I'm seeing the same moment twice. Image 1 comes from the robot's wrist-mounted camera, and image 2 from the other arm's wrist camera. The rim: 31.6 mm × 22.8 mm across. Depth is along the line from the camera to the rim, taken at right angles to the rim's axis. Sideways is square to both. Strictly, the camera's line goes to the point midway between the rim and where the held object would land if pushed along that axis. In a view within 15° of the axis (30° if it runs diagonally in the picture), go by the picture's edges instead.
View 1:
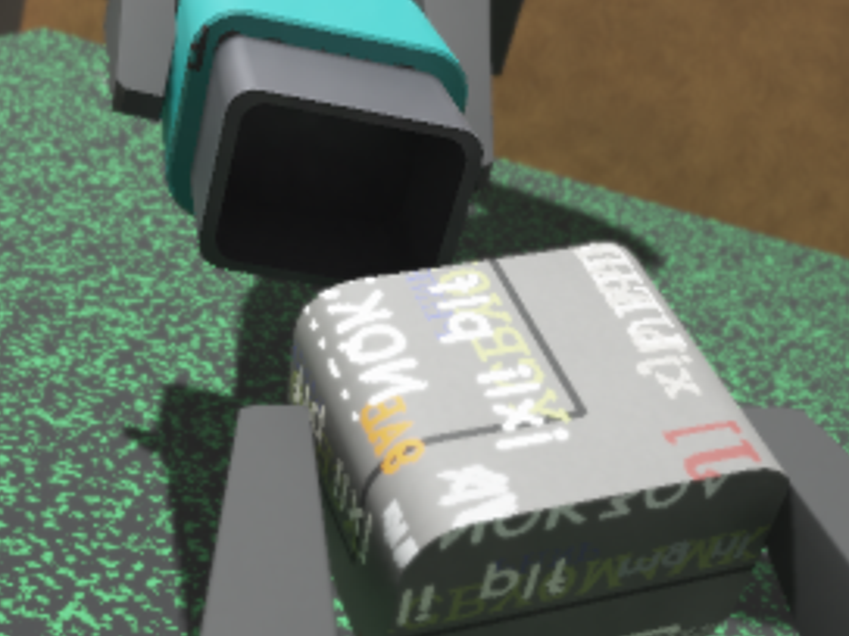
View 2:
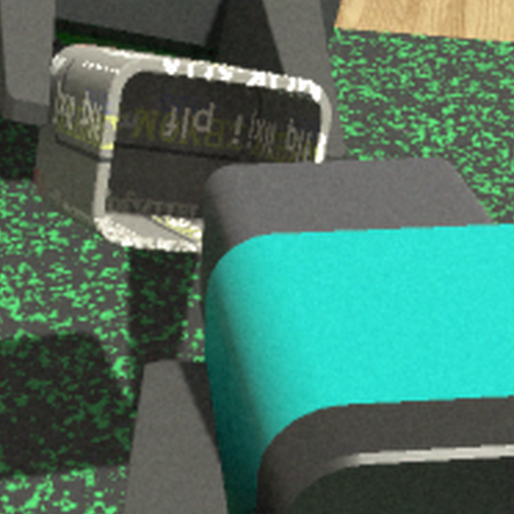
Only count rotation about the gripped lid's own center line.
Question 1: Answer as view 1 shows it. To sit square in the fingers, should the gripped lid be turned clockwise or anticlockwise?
Anticlockwise

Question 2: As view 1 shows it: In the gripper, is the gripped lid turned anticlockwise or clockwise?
Clockwise
